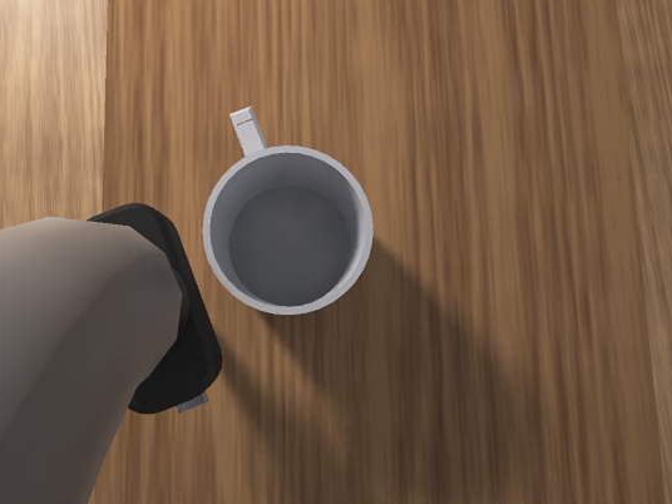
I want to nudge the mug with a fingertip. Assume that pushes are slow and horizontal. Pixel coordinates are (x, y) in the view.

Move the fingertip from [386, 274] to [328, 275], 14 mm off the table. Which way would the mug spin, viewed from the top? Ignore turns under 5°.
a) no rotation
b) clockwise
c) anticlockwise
b
